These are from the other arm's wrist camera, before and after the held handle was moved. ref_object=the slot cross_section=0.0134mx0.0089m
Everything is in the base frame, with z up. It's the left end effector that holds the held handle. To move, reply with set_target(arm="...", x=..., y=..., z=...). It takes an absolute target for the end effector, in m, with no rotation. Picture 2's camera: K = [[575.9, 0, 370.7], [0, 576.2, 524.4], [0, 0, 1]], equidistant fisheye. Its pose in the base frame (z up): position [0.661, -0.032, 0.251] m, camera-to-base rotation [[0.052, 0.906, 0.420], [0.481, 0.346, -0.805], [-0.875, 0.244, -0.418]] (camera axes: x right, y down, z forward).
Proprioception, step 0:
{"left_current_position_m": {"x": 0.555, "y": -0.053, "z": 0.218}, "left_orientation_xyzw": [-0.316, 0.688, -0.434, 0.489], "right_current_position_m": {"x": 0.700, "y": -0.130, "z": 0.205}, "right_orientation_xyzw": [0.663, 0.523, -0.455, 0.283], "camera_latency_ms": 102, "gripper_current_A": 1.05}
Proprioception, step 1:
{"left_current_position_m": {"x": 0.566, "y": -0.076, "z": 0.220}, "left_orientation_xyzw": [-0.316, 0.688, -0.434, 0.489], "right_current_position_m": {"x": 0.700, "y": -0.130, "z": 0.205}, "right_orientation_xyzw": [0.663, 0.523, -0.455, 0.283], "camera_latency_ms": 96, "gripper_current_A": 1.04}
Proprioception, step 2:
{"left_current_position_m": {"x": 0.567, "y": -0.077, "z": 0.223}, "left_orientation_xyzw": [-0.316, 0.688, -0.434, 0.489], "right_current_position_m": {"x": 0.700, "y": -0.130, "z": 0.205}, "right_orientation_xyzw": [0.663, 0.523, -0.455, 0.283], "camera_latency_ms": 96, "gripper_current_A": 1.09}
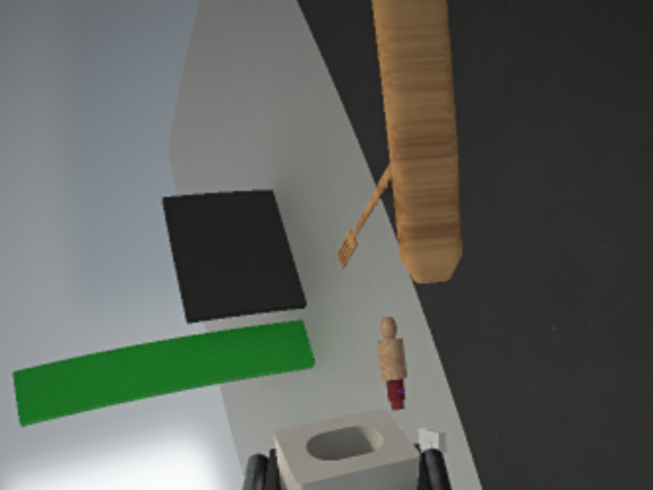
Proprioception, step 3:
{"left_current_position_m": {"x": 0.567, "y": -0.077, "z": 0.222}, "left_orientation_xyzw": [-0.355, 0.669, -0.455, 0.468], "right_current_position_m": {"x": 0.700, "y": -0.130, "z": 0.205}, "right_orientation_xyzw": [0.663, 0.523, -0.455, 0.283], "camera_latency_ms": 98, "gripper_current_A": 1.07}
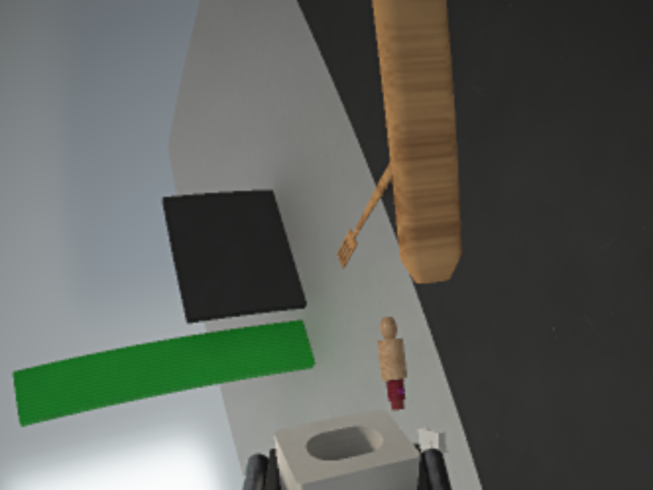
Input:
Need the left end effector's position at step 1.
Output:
{"x": 0.566, "y": -0.076, "z": 0.220}
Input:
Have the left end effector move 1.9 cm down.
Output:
set_target(arm="left", x=0.567, y=-0.077, z=0.203)
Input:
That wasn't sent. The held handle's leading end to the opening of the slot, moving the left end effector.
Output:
set_target(arm="left", x=0.594, y=-0.086, z=0.235)
